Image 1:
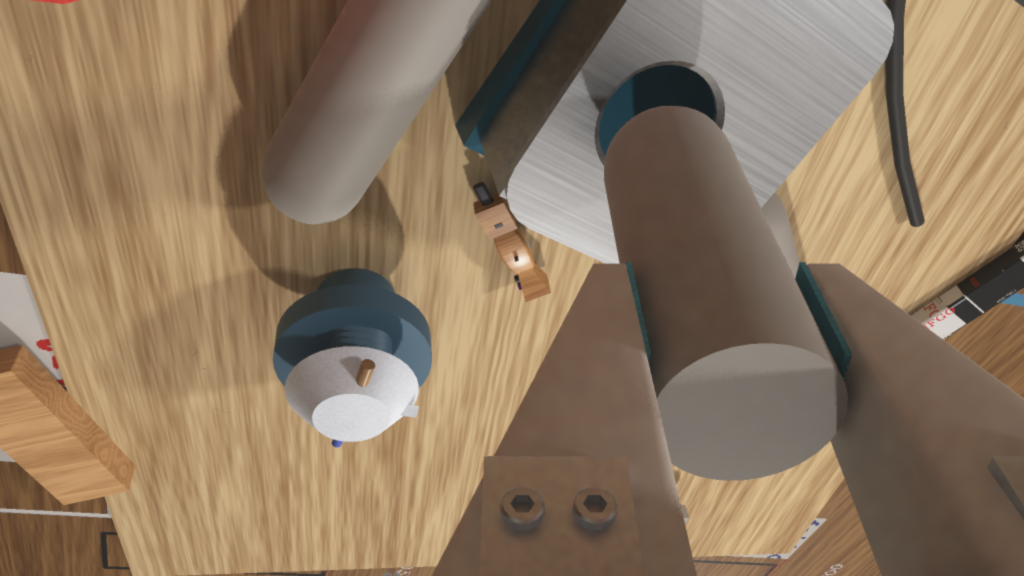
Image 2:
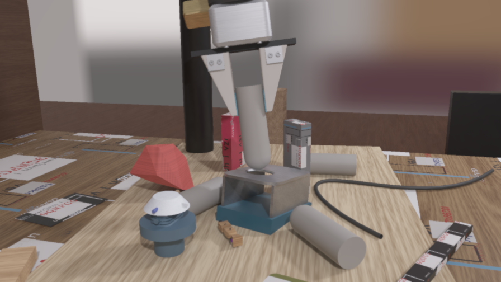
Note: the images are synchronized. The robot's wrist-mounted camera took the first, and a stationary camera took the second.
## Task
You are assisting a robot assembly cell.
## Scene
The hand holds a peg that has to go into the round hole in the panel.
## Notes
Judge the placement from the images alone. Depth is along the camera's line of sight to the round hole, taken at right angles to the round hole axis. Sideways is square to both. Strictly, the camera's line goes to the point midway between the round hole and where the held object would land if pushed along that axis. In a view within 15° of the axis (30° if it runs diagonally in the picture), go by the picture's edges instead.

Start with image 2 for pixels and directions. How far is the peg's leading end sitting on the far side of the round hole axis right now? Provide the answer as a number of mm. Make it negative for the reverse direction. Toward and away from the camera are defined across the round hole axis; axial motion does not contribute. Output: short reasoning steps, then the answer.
Image 2: tip at (259, 169), round hole at (259, 171)
Image 1: tip at (659, 142), round hole at (660, 126)
Let g be the gap along the axis, d the offset away from image 2's camera, and s the offset to the right in image 2
s ≈ -1.1 mm
In image 2 it looks 2.8 mm out along the axis: 0.98 g + 0.2 d = 2.8
In image 1 it looks 2.8 mm out along the axis: 0.54 g - 0.64 d + 0.55 s = 2.8
Solving: g = 3.4 mm, d = -2.5 mm
Answer: -2.5

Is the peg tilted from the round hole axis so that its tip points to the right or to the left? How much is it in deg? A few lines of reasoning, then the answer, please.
Tip at (259, 169)
50 mm back along its center line: (253, 123)
If it were straight, that would be at (261, 123)
The difference has a component of 8.7 px to the left
At about 0.93 px/mm, that's 8.7 / 0.93 = 9.4 mm
Its rear end leans asin(9.4 / 50) = 11° that way, so its tip points to the right
Answer: Right, 11°

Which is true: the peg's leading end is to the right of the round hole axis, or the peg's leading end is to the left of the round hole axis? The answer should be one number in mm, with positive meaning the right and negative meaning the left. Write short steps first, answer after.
Tip at (259, 169), round hole at (259, 171)
Gap along the axis ≈ 3.3 mm
Pushed straight in, it lands at (258, 172)
Its miss has a component of 1.0 px to the left
Scale that way ≈ 0.91 px/mm
Offset = 1.0 / 0.91 = 1.1 mm
Answer: -1.1

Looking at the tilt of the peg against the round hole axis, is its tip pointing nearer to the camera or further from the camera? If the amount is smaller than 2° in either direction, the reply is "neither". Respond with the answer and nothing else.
neither
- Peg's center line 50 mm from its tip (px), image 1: (697, 261)
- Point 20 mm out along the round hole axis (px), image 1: (690, 165)
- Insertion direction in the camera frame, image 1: [-0.19, -0.59, 0.79]
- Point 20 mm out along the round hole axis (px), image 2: (261, 153)
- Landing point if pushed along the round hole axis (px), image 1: (654, 136)
